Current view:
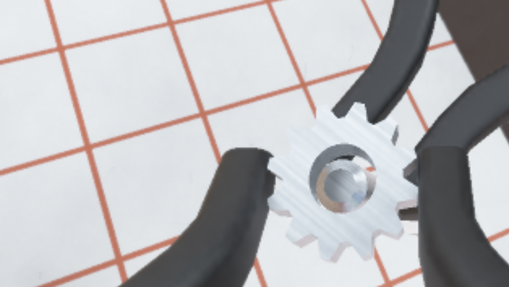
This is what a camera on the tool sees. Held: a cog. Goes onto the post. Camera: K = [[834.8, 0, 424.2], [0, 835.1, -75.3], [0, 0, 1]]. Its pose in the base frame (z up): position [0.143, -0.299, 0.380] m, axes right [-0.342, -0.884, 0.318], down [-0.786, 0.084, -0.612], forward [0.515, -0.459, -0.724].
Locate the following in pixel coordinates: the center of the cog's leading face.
(347, 187)
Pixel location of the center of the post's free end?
(339, 185)
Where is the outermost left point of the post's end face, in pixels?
(323, 185)
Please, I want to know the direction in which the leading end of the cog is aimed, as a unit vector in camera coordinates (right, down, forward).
[-0.01, 0.42, 0.91]
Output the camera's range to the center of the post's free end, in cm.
14.2 cm
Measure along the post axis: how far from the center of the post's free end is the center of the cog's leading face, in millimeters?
Can't tell exactly from nearly end-on: about 0 to 14 mm. A look from the side would help.
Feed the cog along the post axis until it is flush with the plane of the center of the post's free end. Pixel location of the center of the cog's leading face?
(350, 188)
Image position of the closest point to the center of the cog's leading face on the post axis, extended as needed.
(336, 184)
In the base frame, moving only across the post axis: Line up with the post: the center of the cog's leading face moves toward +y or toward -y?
+y
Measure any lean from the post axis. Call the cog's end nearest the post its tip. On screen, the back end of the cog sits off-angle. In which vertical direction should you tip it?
Down
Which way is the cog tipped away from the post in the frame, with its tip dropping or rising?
dropping
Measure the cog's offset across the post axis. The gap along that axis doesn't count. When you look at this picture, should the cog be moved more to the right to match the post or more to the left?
left
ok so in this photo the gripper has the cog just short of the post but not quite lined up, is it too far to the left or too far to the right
too far to the right
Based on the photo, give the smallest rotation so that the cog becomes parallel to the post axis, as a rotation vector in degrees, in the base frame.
[-6, -2, 0]
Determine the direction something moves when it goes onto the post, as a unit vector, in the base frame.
[0.17, -0.47, -0.87]
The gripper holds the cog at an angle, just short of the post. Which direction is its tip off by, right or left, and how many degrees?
Left, 5 degrees
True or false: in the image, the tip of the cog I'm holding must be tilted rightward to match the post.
True
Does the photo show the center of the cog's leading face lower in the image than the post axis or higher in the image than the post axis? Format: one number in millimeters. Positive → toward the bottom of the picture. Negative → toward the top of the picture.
0.5
